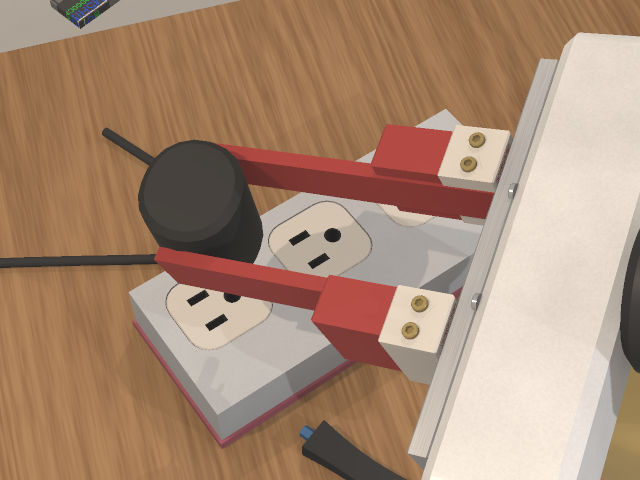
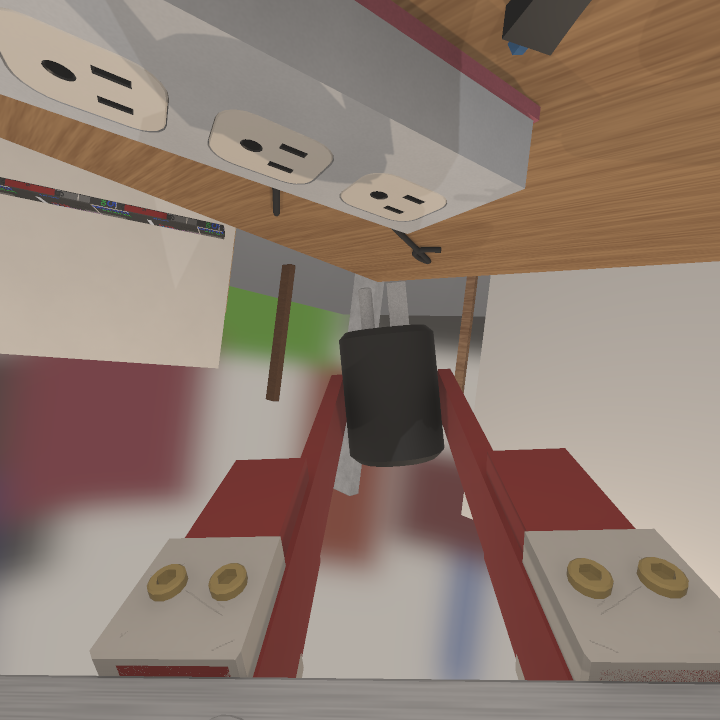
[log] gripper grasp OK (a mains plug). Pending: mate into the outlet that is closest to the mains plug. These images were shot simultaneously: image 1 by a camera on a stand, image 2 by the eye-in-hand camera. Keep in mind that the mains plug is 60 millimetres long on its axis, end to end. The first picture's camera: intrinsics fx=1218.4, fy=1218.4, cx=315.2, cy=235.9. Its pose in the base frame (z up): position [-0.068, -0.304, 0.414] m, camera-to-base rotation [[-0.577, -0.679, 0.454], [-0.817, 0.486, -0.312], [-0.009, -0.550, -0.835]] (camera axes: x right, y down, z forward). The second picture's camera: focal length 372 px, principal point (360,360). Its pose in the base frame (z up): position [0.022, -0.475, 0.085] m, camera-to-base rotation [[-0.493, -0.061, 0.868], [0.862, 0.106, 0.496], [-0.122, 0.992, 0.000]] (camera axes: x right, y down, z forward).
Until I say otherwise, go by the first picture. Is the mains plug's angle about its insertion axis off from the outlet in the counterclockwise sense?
Yes.
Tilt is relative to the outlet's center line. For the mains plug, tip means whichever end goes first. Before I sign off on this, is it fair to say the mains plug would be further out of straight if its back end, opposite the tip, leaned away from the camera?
No
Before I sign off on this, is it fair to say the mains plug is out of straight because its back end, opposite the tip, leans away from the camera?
No
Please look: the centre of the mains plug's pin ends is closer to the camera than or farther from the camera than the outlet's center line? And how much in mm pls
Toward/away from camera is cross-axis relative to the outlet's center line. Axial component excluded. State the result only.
closer, 2.2 mm
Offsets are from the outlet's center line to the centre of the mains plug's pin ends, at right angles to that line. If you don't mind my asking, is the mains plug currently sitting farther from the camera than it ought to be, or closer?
closer
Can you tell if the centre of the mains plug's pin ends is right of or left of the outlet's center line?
right
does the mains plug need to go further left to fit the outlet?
yes
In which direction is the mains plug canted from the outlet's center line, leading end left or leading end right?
right
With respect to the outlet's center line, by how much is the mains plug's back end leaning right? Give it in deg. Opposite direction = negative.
-7
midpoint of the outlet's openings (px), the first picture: (219,303)
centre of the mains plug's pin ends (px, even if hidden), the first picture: (224,258)
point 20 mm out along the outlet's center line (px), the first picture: (214,274)
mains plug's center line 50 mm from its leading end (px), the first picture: (196,200)
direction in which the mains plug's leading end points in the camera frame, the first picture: [0.10, 0.37, 0.92]
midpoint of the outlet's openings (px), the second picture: (392,200)
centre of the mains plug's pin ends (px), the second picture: (381,286)
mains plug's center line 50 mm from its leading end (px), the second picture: (394,426)
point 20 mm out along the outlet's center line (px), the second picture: (385,254)
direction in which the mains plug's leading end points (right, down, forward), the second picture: [-0.10, -1.00, 0.00]
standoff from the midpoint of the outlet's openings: 32.9 mm
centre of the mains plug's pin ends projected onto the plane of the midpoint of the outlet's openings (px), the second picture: (392,195)
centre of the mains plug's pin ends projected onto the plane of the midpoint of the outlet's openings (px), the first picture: (230,306)
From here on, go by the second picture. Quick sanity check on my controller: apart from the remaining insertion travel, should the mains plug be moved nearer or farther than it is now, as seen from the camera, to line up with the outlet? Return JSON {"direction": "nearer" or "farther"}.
{"direction": "farther"}
